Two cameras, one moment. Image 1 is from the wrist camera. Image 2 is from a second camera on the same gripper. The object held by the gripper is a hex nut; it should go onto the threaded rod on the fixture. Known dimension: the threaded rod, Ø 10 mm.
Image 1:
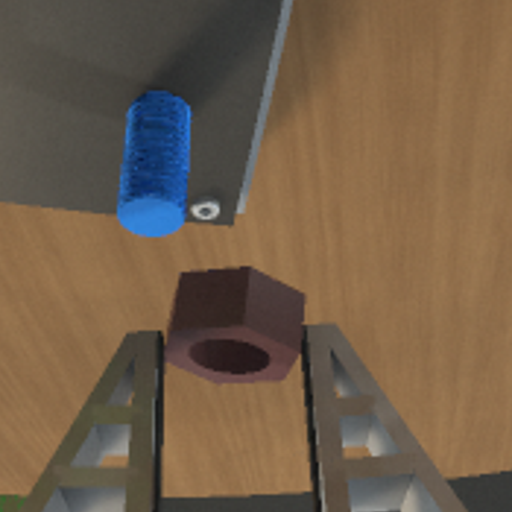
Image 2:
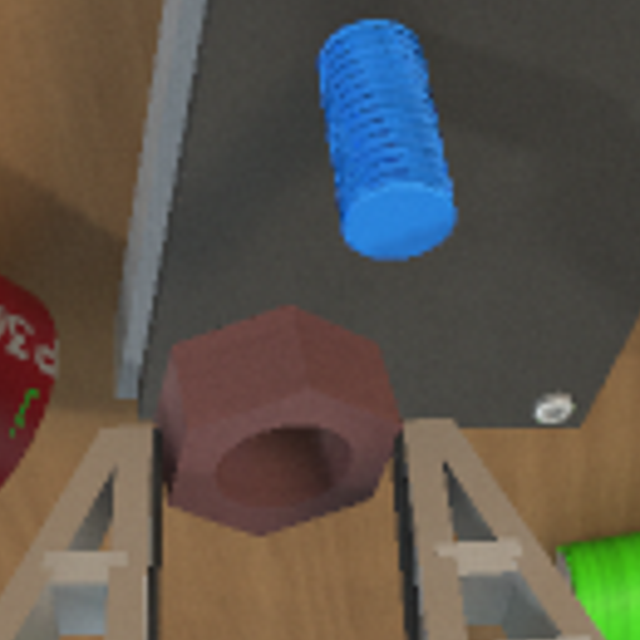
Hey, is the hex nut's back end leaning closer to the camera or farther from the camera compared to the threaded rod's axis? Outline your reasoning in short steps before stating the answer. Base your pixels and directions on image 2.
Leading end at (264, 381)
10 mm back along its center line: (287, 483)
If it were straight, that would be at (273, 489)
The difference has a component of 3.7 px closer to the camera
At about 6.93 px/mm, that's 3.7 / 6.93 = 0.5 mm
Its back end leans asin(0.5 / 10) = 3° that way, so its leading end points farther from the camera
Answer: closer
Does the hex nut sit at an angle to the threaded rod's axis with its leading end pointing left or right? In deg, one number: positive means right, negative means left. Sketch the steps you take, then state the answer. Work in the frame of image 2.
Leading end at (264, 381)
10 mm back along its center line: (287, 483)
If it were straight, that would be at (273, 489)
The difference has a component of 15.2 px right
At about 13.74 px/mm, that's 15.2 / 13.74 = 1.1 mm
Its back end leans asin(1.1 / 10) = 6° that way, so its leading end points left
Answer: -6
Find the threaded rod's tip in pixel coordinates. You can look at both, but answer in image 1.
(150, 217)
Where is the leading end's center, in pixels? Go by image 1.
(237, 298)
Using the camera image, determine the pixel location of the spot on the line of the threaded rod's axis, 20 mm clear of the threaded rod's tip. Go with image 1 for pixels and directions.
(140, 340)
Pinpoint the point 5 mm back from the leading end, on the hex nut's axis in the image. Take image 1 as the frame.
(232, 332)
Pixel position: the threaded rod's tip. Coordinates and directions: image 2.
(399, 224)
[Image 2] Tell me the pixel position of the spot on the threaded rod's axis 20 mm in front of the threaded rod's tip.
(432, 422)
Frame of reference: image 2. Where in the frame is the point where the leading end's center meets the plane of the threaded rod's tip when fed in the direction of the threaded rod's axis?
(253, 242)
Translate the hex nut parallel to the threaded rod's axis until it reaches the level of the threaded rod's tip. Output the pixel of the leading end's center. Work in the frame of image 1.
(237, 212)
